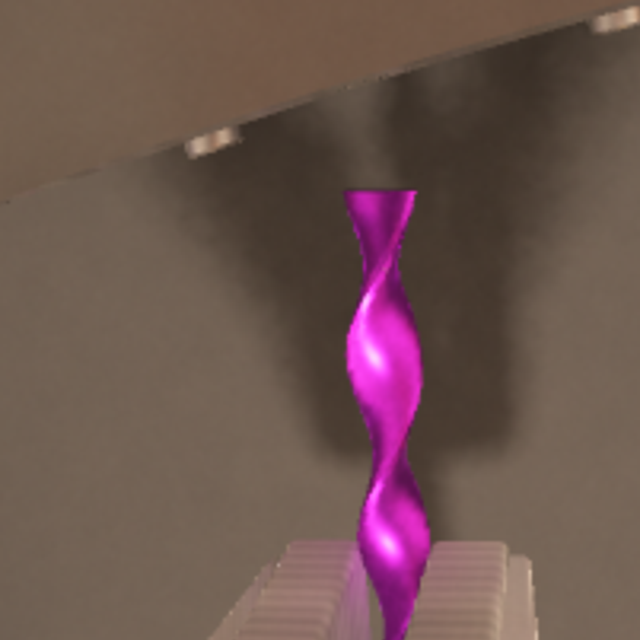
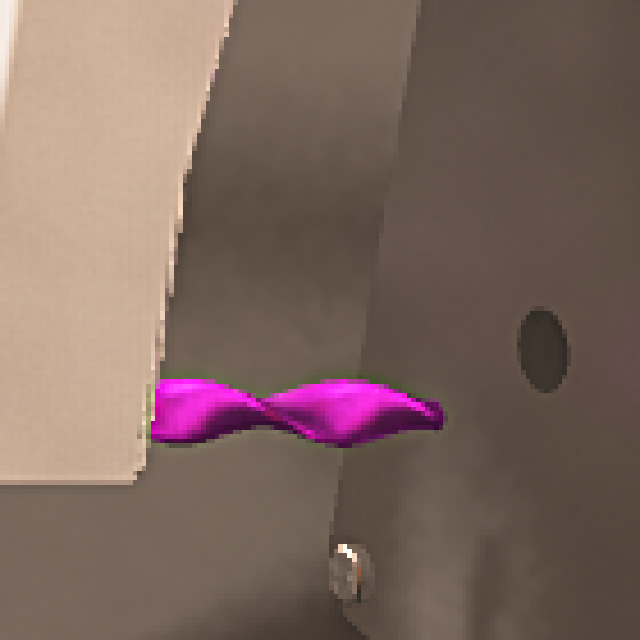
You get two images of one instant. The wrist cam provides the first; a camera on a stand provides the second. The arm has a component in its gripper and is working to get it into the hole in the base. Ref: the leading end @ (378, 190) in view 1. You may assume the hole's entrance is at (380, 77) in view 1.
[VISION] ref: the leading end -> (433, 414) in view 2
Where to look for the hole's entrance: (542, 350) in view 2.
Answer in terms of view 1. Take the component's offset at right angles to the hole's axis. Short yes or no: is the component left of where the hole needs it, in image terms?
Yes
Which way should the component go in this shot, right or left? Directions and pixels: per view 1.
It should go right.
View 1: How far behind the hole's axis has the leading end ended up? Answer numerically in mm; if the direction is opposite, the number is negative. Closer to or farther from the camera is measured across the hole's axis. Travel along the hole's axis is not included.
7.1
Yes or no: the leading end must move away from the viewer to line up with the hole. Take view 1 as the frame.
No
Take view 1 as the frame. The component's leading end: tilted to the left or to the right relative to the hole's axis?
Right
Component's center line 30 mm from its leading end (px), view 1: (394, 555)
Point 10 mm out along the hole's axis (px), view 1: (420, 211)
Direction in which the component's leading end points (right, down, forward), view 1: [0.00, -0.97, -0.23]
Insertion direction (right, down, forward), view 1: [-0.26, -0.93, -0.27]
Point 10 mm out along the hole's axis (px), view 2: (449, 364)
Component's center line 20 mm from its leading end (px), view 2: (222, 412)
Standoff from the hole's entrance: 8.3 mm
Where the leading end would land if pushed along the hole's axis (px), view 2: (508, 402)
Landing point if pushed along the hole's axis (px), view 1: (347, 88)
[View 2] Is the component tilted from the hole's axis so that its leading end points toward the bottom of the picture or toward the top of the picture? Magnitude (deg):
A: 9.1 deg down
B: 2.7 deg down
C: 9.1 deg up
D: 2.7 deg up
A
